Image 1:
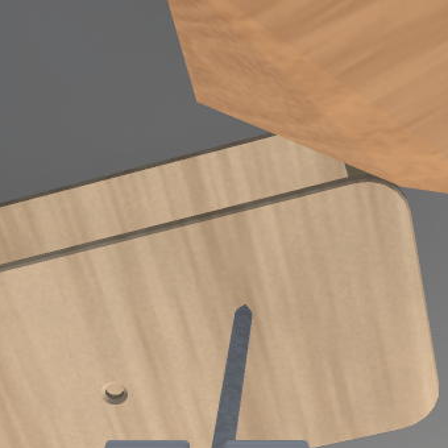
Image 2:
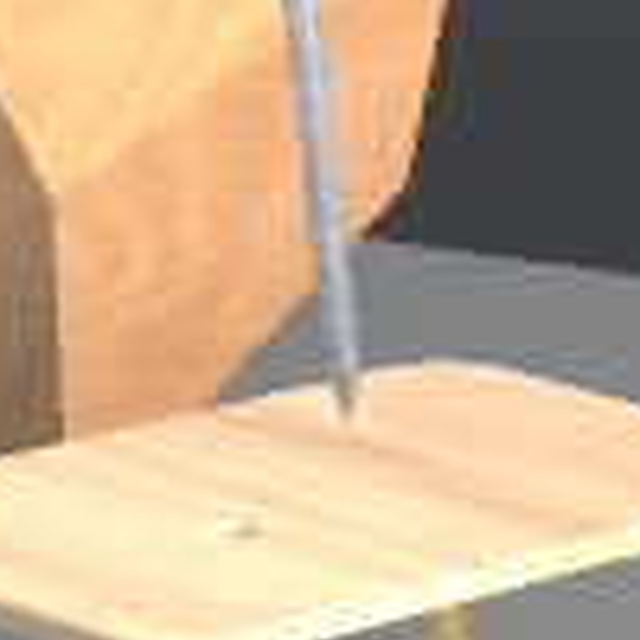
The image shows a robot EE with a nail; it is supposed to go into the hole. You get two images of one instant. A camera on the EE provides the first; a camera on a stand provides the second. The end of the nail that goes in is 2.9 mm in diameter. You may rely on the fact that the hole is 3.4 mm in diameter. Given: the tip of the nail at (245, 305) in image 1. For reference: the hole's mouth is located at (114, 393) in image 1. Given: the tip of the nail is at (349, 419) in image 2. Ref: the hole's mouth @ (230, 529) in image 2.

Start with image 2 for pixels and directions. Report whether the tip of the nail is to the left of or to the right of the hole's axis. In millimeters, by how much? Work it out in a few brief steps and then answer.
Leading end at (349, 419), hole at (230, 529)
Gap along the axis ≈ 2.1 mm
Pushed straight in, it lands at (348, 443)
Its miss has a component of 115.2 px to the right
Scale that way ≈ 12.02 px/mm
Offset = 115.2 / 12.02 = 9.6 mm
=> 9.6 mm right

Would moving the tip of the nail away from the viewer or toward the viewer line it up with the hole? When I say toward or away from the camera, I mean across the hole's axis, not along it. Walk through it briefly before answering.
Image 2: leading end at (349, 419), hole at (230, 529)
Image 1: leading end at (245, 305), hole at (114, 393)
Let g be the gap along the axis, d the offset away from image 2's camera, and s the offset to the right in image 2
s ≈ 9.6 mm
In image 2 it looks 9.6 mm out along the axis: 0.96 g + 0.28 d = 9.6
In image 1 it looks -16.6 mm out along the axis: 0.55 g - 0.76 d + 0.34 s = -16.6
Solving: g = 2.0 mm, d = 27.6 mm
=> Toward

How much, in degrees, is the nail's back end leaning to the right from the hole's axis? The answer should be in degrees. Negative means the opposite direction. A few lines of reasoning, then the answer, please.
Leading end at (349, 419)
30 mm back along its center line: (307, 67)
If it were straight, that would be at (361, 68)
The difference has a component of 53.6 px to the left
At about 11.99 px/mm, that's 53.6 / 11.99 = 4.5 mm
Its back end leans asin(4.5 / 30) = 9° that way, so its leading end points to the right
=> -9

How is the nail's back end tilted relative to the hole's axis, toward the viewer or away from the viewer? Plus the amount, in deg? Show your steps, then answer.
If it were straight, the nail would be seen about 75° from end-on
It's seen about 78° from end-on
Its back end leans 78 - 75 = 3° away from the viewer, so its leading end points toward the viewer
=> 3 degrees away

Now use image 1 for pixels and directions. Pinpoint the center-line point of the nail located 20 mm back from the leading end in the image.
(237, 354)

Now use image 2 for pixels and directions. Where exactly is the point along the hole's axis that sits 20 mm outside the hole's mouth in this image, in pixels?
(236, 287)

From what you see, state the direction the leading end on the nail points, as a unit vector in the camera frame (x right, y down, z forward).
[0.12, 0.93, 0.34]

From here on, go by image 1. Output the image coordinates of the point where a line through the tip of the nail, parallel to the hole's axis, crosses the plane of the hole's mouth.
(244, 299)

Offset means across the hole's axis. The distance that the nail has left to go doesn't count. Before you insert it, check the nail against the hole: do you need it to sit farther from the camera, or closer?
Farther

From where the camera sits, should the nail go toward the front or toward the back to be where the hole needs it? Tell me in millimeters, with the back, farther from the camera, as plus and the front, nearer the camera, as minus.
+19.1 mm
